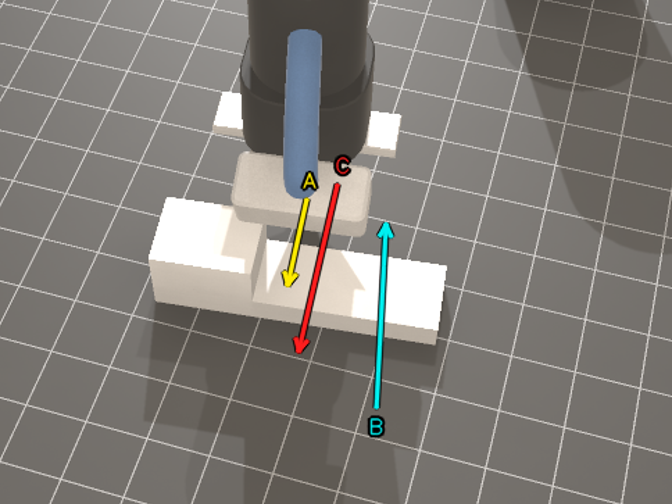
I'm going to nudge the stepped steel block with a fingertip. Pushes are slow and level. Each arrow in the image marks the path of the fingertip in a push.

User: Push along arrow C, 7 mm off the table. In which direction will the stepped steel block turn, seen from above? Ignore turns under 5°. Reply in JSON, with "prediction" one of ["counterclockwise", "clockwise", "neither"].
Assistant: {"prediction": "clockwise"}
